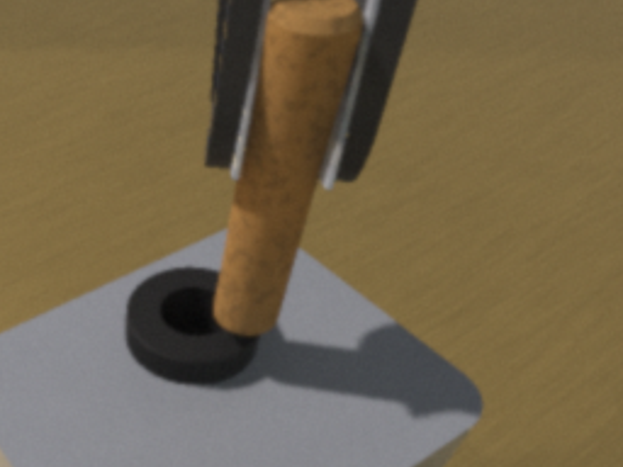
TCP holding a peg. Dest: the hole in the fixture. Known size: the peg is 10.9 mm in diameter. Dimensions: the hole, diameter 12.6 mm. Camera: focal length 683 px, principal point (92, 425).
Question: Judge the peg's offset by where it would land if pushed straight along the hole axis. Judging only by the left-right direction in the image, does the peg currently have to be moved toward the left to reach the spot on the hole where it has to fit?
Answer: Yes
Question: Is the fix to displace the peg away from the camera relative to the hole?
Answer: Yes
